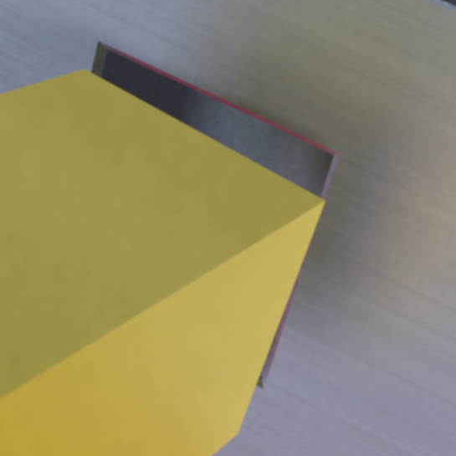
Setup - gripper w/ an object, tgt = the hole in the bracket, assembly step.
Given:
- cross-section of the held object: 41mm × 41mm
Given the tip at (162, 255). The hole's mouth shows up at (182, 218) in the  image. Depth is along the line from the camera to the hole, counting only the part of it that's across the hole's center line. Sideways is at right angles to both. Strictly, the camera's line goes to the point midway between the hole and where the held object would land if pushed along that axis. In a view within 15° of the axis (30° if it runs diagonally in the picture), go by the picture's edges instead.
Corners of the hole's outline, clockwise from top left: (102, 48), (331, 156), (259, 381), (50, 272)
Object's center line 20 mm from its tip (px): (79, 300)
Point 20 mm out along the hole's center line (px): (112, 257)
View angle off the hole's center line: 36 deg
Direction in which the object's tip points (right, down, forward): [0.39, -0.28, 0.88]
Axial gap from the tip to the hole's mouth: 17.8 mm
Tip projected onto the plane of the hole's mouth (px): (221, 219)
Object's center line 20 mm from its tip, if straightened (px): (82, 302)

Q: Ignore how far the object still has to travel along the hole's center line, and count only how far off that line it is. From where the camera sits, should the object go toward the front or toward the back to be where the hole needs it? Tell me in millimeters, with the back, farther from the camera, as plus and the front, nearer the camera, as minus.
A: +6.3 mm

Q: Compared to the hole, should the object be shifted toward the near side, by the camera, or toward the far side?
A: Toward the far side, 6.3 mm.

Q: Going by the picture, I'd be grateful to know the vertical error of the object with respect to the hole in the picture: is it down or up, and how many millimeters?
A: Down, 3.3 mm

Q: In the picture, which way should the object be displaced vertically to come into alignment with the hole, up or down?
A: Up

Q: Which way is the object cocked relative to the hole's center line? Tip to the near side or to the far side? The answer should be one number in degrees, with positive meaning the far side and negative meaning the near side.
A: -1

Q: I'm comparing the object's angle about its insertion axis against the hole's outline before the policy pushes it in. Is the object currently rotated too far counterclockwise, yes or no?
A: No.

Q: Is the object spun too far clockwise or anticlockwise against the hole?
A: clockwise

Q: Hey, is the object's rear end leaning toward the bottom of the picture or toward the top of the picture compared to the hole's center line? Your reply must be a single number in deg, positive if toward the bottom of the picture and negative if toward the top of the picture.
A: -1
